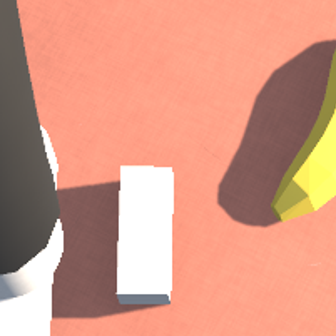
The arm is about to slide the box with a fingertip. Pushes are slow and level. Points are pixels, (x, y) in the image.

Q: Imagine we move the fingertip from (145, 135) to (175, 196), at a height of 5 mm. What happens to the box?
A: It slides, and turns clockwise by about 15° (seen from above).
